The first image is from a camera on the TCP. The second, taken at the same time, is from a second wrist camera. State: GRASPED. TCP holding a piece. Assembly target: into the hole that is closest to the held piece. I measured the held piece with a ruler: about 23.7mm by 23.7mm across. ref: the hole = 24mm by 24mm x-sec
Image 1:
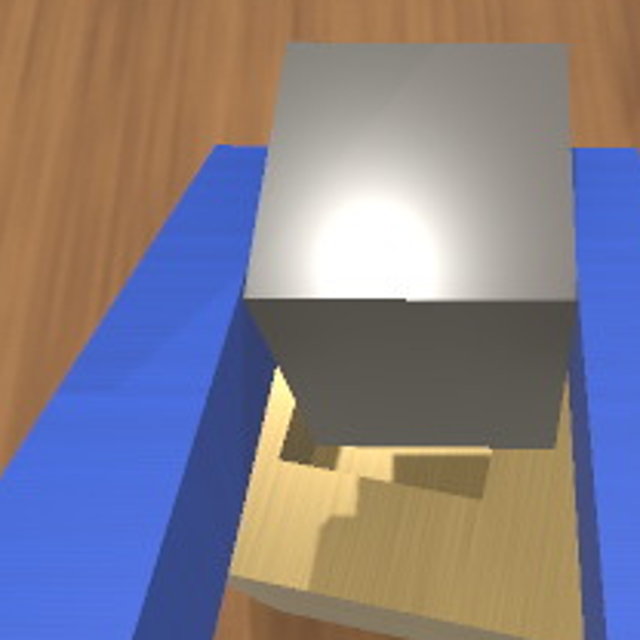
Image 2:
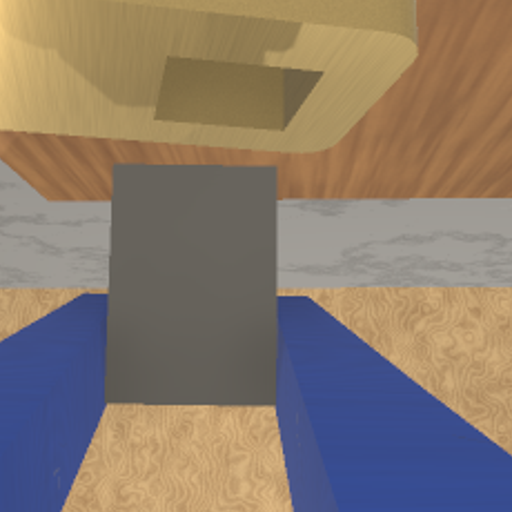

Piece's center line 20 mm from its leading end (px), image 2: [195, 309]
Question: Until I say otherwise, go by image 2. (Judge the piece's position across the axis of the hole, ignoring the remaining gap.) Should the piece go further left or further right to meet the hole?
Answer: right
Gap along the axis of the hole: 15 mm
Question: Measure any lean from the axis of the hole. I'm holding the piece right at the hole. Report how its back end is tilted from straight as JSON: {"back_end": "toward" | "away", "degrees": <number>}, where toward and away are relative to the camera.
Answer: {"back_end": "away", "degrees": 3}
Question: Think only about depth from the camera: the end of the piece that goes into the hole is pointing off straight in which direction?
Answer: Toward the camera
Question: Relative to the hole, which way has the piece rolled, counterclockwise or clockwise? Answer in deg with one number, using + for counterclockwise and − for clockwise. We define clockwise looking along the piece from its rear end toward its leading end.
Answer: 10
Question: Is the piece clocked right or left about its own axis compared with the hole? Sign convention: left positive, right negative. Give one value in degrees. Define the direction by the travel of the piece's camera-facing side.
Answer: 10
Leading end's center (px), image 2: [198, 185]
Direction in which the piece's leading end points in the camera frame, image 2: [0.01, -0.99, 0.14]
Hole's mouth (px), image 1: [403, 378]
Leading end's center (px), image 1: [440, 336]
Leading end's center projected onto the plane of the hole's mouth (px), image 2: [200, 96]
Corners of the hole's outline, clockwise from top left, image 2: [167, 55], [325, 71], [283, 131], [153, 120]
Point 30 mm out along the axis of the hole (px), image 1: [376, 278]
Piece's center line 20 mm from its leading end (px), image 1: [429, 246]
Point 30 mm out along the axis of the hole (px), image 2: [229, 276]
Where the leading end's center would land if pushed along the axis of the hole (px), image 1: [447, 381]
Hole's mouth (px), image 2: [232, 97]
